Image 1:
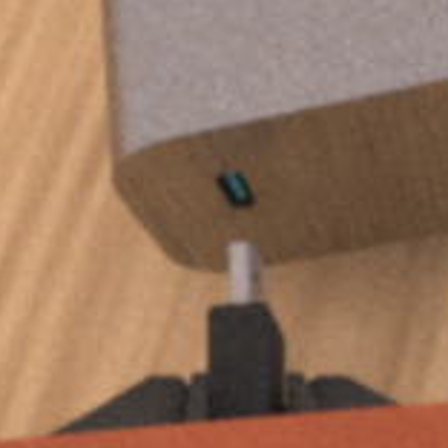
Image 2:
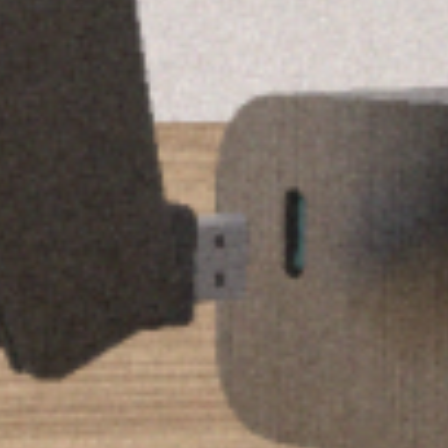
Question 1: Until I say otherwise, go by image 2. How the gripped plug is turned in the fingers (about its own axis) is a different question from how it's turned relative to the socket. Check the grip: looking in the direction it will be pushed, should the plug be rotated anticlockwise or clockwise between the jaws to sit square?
It should be rotated clockwise between the jaws.

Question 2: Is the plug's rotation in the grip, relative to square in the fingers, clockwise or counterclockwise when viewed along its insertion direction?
Counterclockwise

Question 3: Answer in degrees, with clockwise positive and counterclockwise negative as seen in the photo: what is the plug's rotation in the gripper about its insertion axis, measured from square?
-12°

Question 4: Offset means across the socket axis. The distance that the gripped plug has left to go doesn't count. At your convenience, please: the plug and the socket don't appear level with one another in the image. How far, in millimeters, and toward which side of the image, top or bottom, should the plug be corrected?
Toward the top, 1.7 mm

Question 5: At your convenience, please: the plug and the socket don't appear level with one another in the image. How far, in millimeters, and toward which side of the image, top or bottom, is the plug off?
Toward the bottom, 1.7 mm

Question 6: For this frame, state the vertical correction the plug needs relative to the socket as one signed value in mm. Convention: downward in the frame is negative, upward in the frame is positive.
+1.7 mm

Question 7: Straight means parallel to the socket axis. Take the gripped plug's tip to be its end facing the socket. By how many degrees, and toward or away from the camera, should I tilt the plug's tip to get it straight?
6 degrees, away from the camera.

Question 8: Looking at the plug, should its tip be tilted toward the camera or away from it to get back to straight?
away

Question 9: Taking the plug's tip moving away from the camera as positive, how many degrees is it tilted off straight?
-6°
